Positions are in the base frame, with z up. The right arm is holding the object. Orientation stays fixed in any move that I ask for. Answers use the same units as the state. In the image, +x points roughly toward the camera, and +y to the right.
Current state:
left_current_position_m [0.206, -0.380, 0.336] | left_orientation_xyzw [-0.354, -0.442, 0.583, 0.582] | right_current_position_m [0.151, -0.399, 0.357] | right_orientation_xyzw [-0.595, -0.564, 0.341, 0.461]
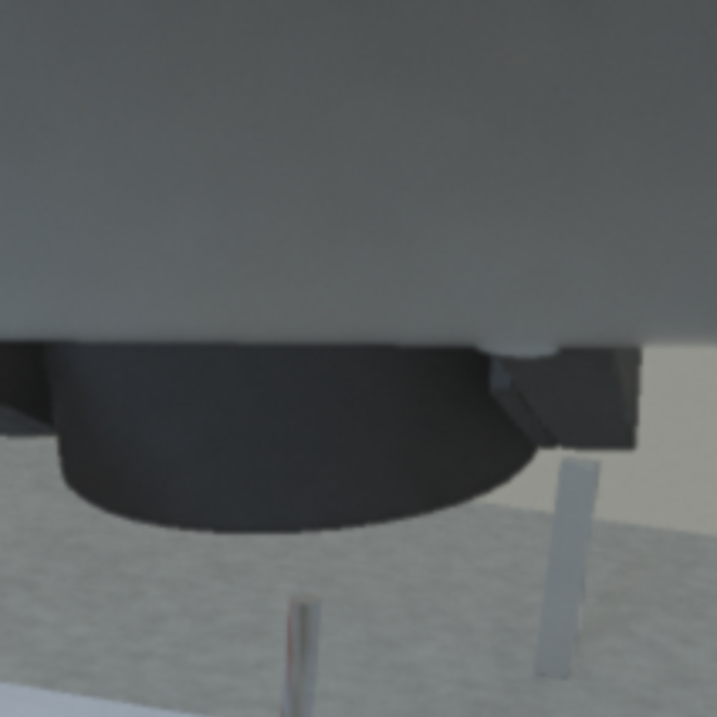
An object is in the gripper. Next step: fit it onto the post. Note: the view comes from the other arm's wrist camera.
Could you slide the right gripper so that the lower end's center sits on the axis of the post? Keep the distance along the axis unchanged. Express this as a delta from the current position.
[-0.006, 0.001, 0.000]
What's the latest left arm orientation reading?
[-0.354, -0.442, 0.583, 0.582]
